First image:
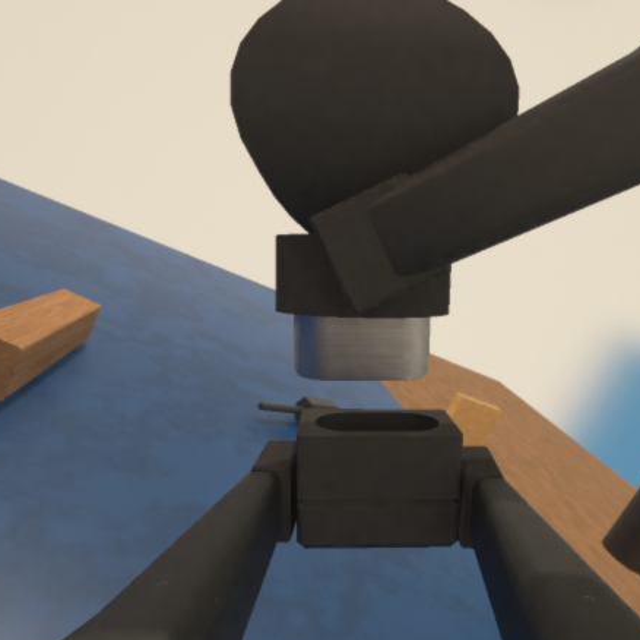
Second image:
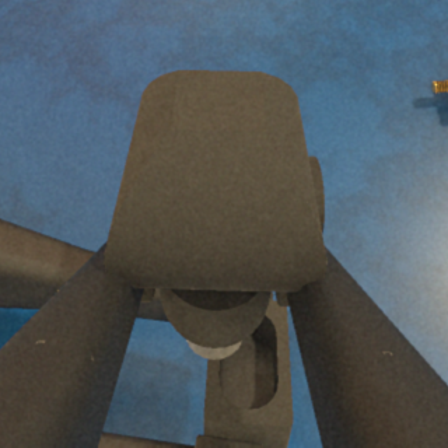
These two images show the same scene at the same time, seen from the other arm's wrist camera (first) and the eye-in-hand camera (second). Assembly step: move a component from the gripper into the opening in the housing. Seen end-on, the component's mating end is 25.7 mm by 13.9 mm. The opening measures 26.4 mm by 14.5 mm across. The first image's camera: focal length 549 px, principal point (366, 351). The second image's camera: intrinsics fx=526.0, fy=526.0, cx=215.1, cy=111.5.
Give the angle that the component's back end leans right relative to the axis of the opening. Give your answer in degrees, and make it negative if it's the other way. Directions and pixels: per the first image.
0
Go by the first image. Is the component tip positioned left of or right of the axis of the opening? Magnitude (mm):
3.3 mm left
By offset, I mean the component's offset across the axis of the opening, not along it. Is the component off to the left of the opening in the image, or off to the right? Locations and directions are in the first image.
It's off to the left.
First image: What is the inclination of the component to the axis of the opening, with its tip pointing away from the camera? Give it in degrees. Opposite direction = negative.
0
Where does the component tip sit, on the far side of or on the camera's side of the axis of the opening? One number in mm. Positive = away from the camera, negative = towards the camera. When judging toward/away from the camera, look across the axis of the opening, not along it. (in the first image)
-9.3
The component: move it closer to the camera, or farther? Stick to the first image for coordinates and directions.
Farther
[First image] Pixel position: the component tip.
(361, 373)
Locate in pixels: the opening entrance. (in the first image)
(377, 421)
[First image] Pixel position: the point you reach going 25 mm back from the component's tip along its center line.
(364, 240)
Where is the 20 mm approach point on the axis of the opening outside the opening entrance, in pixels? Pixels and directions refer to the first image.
(379, 327)
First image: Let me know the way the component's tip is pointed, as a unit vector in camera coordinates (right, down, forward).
[-0.02, 0.99, 0.15]
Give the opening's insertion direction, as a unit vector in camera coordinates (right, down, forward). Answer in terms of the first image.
[-0.02, 0.99, 0.15]
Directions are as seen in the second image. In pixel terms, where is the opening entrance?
(248, 355)
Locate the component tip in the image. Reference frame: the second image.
(214, 311)
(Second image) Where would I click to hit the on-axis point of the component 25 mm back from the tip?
(216, 245)
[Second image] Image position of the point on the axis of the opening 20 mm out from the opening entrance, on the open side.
(253, 309)
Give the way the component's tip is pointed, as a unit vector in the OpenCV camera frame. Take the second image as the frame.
[-0.01, 0.81, 0.59]
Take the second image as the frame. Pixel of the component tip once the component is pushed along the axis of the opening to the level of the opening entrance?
(214, 338)
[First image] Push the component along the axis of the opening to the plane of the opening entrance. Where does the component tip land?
(360, 434)
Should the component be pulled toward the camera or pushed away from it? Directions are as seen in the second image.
pulled
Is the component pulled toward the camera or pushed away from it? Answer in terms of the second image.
pushed
